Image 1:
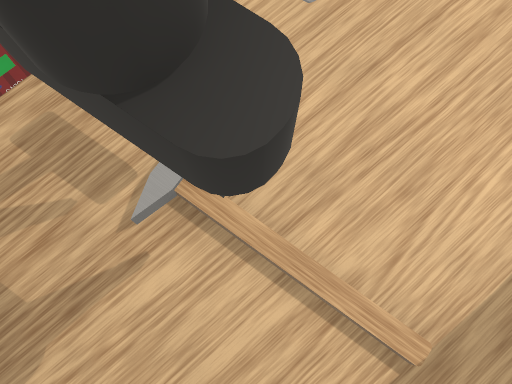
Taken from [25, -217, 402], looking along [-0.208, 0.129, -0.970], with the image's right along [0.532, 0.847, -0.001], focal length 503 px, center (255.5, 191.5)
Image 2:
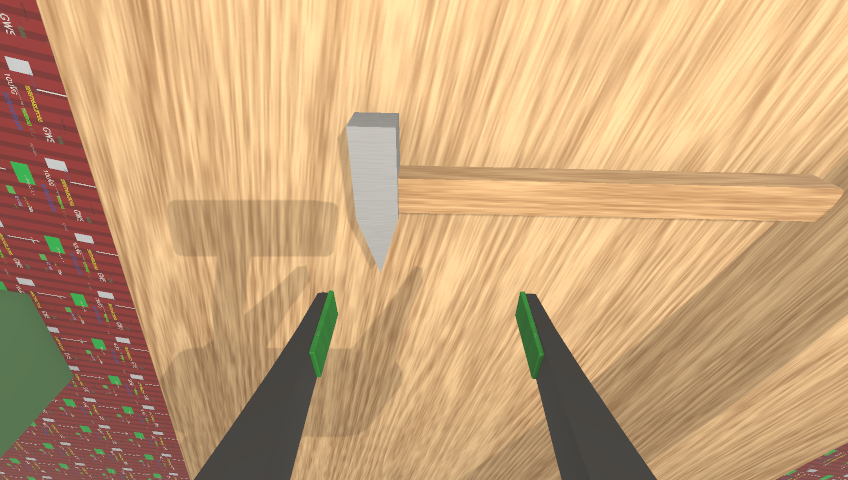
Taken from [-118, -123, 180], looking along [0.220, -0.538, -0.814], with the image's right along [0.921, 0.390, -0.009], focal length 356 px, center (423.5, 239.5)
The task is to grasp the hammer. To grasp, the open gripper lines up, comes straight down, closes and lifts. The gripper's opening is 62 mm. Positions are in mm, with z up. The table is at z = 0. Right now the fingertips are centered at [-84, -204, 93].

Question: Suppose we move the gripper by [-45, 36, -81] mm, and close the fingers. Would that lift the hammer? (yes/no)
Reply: no

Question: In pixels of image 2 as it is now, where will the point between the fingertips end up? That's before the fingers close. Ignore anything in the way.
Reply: [365, 89]

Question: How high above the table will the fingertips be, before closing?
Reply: 12 mm

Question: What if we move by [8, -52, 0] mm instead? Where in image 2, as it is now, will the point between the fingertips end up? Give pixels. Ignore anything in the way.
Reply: [396, 387]

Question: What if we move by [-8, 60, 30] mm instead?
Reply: [521, 192]

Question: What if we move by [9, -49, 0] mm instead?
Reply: [400, 384]

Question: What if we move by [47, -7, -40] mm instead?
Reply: [512, 278]
